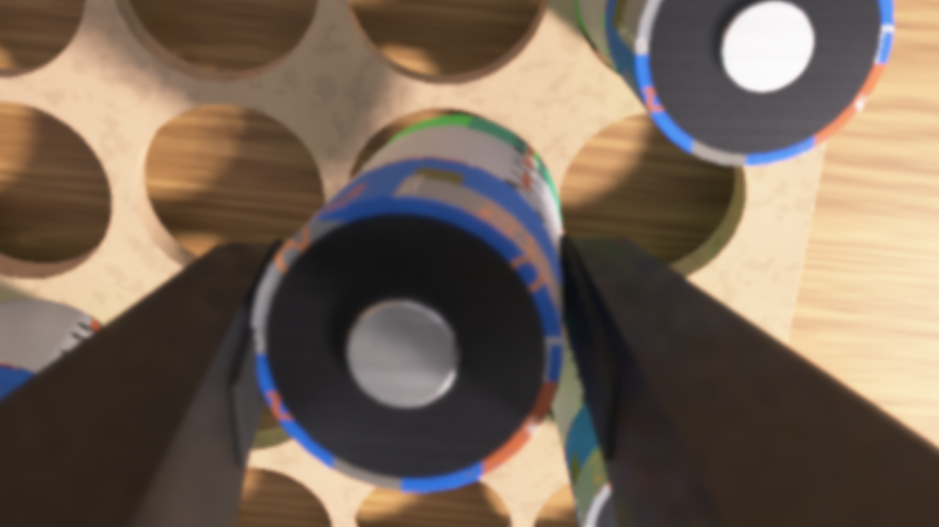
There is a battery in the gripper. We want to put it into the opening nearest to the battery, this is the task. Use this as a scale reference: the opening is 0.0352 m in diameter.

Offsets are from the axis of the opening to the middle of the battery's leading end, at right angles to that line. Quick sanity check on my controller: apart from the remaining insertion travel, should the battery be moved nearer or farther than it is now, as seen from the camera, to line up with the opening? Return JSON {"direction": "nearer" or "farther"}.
{"direction": "farther"}
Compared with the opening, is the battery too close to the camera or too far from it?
Too close
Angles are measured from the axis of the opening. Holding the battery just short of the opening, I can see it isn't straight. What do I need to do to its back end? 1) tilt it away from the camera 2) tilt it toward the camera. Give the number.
1
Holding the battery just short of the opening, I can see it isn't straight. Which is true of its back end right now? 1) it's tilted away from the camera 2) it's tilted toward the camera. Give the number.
2
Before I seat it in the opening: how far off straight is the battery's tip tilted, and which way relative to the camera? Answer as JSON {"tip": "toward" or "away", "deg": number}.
{"tip": "away", "deg": 9}
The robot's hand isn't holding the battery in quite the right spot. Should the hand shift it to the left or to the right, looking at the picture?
It should shift it to the left.
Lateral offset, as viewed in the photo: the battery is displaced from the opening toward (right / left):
Right
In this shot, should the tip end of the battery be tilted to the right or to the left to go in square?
It should be tilted to the left.
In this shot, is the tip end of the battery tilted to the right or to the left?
It's tilted to the right.
